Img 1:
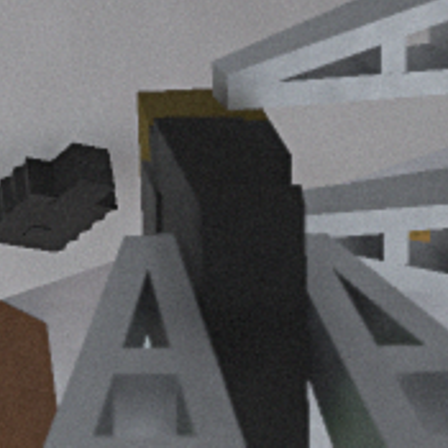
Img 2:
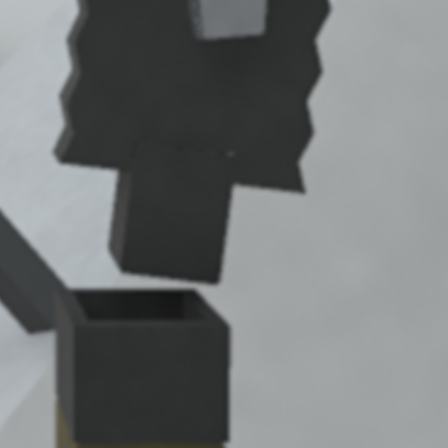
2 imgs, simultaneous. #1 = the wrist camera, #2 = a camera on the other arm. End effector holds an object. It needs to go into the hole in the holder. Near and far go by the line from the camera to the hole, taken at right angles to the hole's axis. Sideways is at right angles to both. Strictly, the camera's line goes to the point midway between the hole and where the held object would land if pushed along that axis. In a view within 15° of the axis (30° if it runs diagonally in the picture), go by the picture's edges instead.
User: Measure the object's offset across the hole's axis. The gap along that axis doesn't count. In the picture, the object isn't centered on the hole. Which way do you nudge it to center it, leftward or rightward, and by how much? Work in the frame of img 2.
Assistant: Leftward, 2.2 mm
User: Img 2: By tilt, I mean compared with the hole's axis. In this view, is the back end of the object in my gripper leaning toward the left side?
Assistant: No
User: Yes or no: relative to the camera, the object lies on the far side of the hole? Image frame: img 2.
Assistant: Yes
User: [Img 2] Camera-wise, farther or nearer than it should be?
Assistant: Farther
